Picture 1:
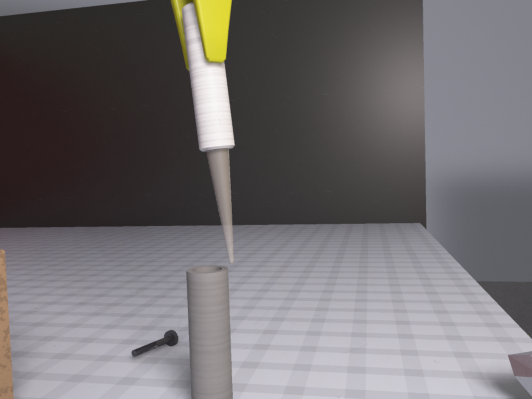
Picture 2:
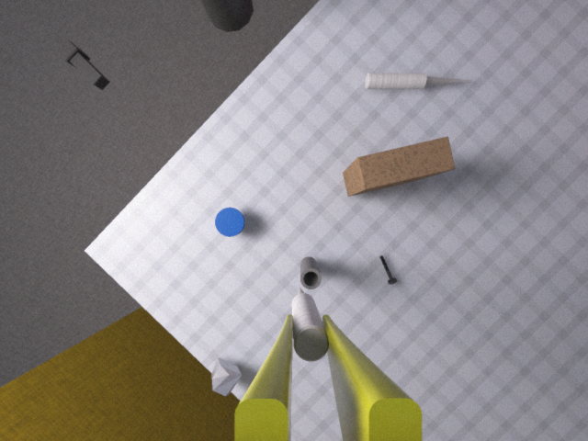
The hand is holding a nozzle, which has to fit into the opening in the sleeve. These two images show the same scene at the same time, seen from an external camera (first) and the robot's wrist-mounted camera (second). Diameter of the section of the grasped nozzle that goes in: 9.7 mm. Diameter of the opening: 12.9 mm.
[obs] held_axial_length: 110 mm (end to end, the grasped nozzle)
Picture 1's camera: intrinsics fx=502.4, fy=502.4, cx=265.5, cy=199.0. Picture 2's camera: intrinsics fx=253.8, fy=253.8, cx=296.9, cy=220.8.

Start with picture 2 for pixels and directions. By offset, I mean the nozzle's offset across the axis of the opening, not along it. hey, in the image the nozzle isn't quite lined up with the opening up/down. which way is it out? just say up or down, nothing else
down
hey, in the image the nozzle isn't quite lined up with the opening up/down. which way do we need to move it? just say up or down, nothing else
up
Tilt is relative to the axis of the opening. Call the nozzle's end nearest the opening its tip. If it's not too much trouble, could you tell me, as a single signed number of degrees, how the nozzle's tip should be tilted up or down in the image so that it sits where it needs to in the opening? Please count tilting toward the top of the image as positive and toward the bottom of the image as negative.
+4°
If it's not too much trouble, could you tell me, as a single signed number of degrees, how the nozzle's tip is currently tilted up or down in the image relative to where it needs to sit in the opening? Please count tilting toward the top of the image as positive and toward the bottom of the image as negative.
-4°
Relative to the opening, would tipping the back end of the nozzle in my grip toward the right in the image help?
No
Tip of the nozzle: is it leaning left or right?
Left.
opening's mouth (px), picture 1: [207, 269]
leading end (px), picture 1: [231, 262]
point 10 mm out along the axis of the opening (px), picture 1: [206, 246]
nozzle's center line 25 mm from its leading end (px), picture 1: [224, 205]
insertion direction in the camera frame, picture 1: [0.03, 1.00, 0.05]
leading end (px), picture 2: [300, 288]
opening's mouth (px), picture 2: [310, 278]
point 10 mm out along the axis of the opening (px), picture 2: [311, 281]
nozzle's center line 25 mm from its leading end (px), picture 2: [301, 295]
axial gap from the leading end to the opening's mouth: 3.2 mm
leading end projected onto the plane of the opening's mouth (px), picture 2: [300, 287]
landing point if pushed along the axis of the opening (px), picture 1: [232, 270]
